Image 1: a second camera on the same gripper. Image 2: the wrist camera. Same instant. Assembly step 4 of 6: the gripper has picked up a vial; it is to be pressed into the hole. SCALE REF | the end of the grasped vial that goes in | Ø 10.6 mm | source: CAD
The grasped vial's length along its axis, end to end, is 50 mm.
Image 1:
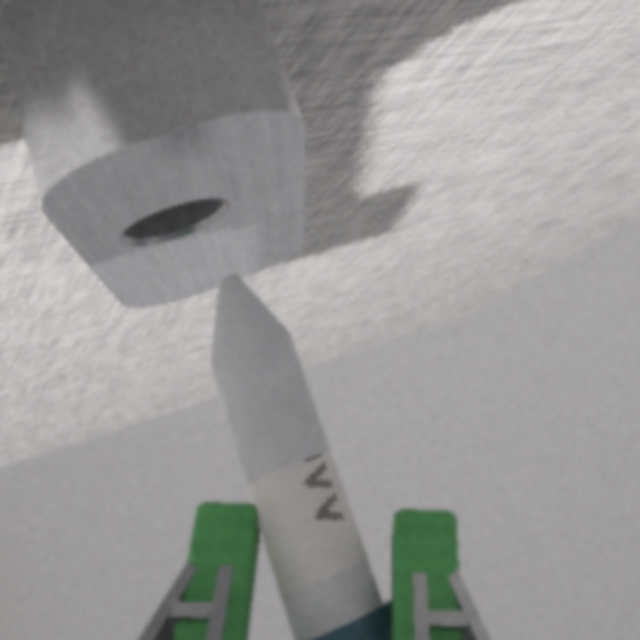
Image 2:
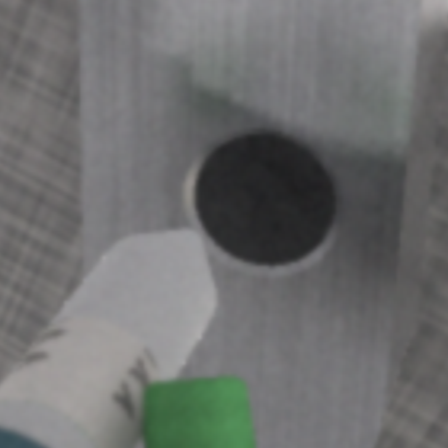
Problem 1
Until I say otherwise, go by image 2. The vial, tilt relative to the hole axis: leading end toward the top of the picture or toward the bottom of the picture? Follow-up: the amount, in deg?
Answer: 2° up
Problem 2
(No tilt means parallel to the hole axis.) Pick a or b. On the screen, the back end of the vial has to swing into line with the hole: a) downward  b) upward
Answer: b
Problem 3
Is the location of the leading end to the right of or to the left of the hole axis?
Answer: left
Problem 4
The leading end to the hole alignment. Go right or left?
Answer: right
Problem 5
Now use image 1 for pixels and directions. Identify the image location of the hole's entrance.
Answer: [175, 222]
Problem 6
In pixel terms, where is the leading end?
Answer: [228, 278]
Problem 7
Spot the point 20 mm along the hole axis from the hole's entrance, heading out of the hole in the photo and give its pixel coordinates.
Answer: [219, 370]
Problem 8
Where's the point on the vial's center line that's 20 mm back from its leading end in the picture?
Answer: [277, 432]
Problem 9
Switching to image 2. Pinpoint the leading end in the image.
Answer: [188, 242]
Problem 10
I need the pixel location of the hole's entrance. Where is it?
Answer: [261, 204]
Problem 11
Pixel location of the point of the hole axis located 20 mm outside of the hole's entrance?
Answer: [204, 292]
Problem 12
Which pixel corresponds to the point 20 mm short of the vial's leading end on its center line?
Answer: [114, 349]
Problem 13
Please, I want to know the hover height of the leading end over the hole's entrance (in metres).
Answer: 0.0095
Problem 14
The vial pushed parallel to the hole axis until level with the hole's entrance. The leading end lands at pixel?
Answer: [215, 203]
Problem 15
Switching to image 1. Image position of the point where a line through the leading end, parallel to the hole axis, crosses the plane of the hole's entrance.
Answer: [207, 211]
